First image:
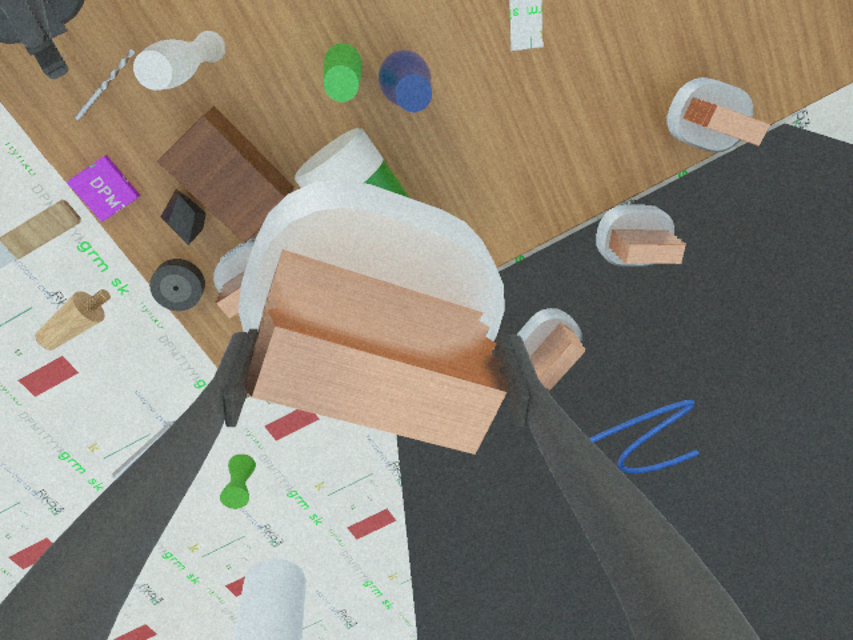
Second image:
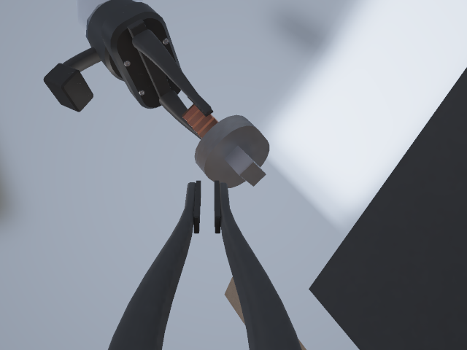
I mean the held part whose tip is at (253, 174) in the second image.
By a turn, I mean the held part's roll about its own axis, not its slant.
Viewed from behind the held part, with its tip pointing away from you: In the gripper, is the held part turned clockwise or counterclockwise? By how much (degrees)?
Clockwise, 19°
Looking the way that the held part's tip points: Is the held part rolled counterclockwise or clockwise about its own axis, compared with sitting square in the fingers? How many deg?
Clockwise, 19°
